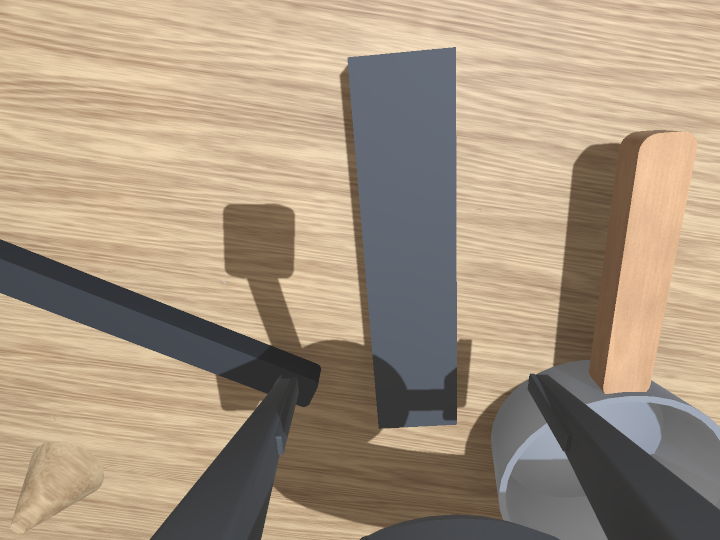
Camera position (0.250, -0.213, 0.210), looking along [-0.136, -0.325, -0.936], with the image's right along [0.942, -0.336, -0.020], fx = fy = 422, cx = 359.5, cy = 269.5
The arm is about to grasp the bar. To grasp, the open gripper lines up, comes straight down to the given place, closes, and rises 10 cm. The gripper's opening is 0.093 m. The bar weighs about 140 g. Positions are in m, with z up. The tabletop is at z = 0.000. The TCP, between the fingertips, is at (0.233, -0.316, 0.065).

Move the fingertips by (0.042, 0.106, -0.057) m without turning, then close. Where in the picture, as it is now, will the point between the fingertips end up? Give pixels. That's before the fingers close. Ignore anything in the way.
(421, 85)

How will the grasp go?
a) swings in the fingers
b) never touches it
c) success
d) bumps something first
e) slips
c
